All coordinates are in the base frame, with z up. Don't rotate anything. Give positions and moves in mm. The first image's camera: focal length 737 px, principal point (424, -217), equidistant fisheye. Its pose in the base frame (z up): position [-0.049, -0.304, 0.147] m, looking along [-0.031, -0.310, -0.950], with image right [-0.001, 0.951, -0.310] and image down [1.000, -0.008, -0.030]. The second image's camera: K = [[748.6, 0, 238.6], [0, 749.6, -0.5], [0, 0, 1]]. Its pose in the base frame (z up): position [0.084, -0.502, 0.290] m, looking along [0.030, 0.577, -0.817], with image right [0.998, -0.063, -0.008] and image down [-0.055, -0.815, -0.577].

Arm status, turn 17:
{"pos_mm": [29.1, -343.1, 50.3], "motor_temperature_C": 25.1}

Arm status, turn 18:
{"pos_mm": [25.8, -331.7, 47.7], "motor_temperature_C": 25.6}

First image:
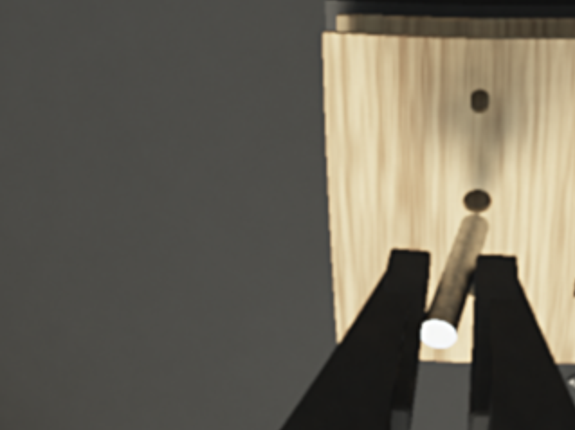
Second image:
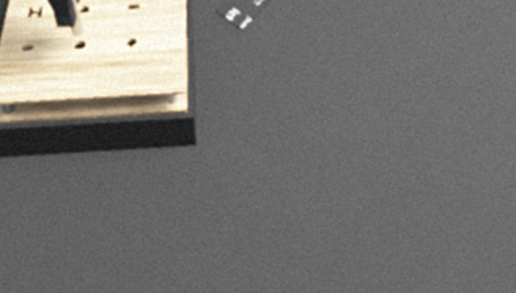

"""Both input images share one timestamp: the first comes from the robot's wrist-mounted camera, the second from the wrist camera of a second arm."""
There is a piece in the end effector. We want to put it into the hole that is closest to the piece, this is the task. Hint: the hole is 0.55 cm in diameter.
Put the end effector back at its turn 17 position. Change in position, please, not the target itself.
[3.3, -11.4, 2.6]
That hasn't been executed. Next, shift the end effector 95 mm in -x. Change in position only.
[-95.0, 0.0, 0.0]
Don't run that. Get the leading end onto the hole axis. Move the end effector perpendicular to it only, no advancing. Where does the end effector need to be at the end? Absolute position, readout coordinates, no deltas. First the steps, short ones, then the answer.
Now at [25.8, -331.7, 47.7]
Move by [-0.7, 0.0, 0.0]
x: 25.8 - 0.7 = 25.1
y: -331.7 + 0.0 = -331.7
z: 47.7 + 0.0 = 47.7
So: [25.1, -331.7, 47.7]
